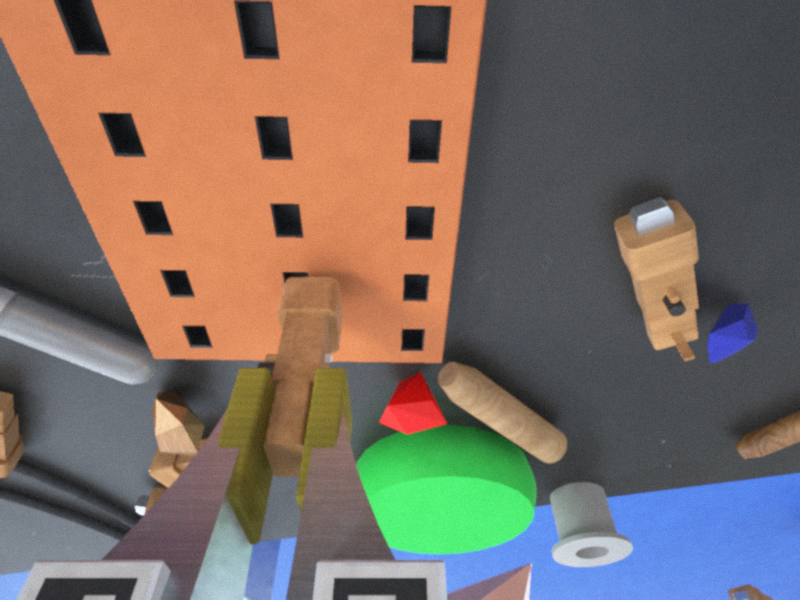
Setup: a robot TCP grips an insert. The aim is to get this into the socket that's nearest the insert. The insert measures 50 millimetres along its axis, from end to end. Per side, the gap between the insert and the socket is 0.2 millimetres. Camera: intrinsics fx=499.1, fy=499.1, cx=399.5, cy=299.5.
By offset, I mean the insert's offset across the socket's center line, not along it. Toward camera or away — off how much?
1.6 mm toward the camera.
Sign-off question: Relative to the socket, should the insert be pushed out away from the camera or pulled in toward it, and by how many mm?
Out away from the camera, 1.6 mm
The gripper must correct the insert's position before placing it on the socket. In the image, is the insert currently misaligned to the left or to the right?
To the right
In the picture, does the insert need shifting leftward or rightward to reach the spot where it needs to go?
It needs shifting leftward.
